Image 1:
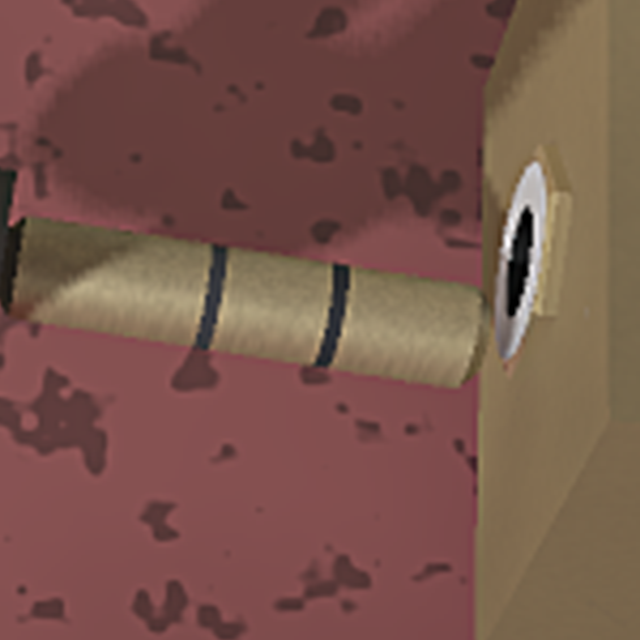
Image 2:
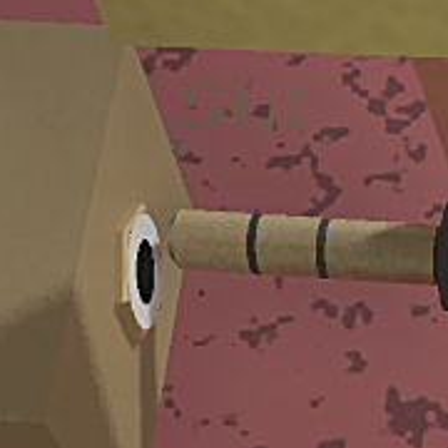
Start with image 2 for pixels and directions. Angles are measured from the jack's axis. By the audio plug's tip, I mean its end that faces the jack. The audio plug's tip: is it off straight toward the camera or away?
Away, by 3°.

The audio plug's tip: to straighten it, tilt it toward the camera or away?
Toward, by 3°.

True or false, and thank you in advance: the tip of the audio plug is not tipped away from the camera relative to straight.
False

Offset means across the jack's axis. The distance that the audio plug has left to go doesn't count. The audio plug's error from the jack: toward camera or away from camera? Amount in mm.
Away from camera, 3.9 mm.

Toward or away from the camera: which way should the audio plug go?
Toward the camera

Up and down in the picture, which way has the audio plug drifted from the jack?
Up

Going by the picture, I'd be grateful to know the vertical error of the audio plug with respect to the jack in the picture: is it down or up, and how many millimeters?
Up, 3.6 mm
